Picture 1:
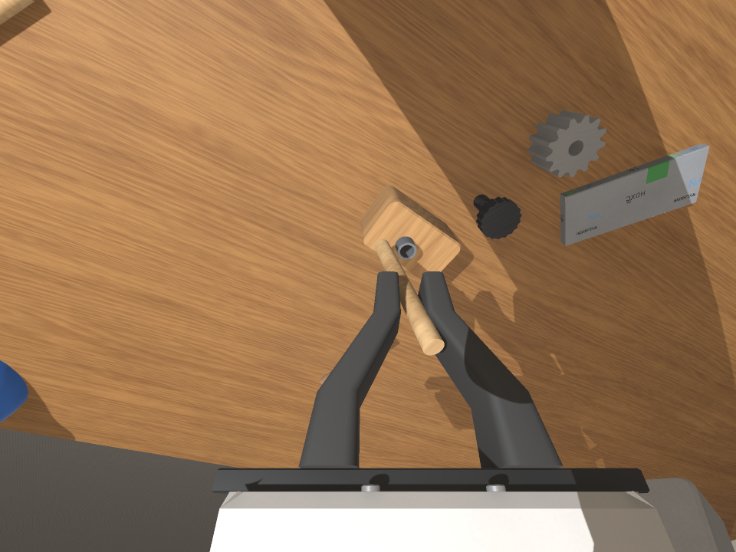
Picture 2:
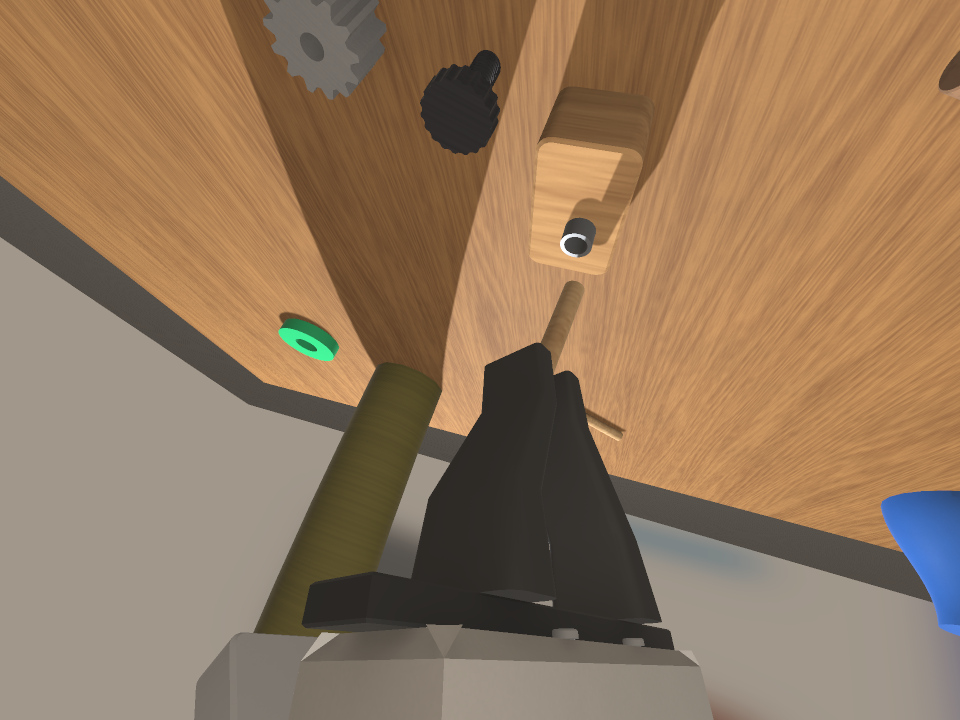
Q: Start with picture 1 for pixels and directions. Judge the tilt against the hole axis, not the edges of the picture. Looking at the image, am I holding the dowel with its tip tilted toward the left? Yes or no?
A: Yes

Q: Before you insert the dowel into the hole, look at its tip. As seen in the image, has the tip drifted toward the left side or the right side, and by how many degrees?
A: The left side, 6.6 degrees

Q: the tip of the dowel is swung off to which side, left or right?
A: left

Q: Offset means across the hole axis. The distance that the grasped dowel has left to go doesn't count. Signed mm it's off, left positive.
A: 13 mm

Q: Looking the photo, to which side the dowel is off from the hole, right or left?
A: Left

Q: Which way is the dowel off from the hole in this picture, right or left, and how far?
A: Left, 13 mm

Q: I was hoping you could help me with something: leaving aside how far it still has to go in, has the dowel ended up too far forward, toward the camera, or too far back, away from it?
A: forward

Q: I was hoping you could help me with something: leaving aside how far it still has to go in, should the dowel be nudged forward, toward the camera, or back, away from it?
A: back

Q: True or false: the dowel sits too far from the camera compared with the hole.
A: False
